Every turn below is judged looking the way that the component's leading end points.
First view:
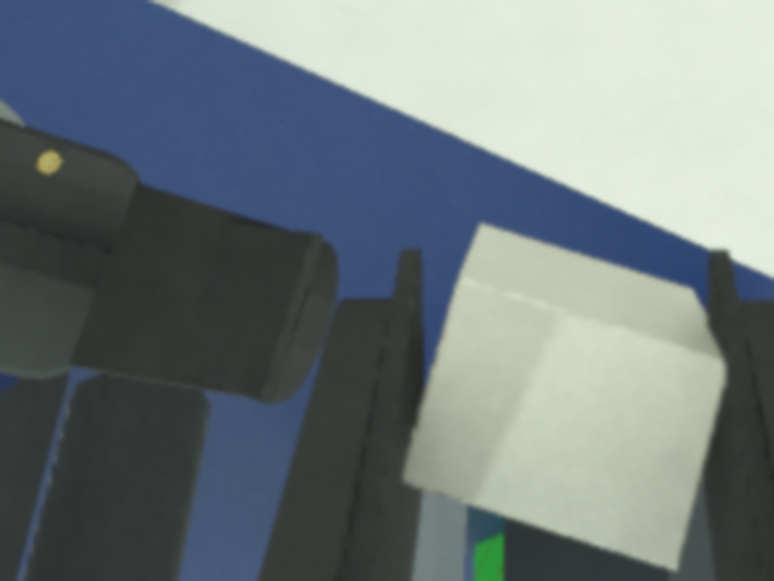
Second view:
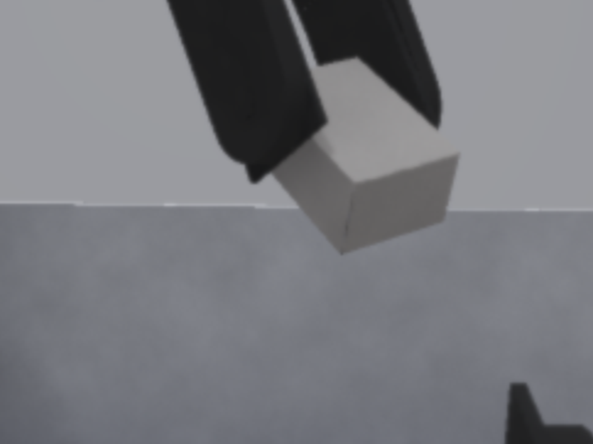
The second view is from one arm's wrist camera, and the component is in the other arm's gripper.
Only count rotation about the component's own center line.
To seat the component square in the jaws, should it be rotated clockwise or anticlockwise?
Anticlockwise
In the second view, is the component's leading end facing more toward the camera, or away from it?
Toward
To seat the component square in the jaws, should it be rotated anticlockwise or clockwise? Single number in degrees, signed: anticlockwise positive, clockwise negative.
+16
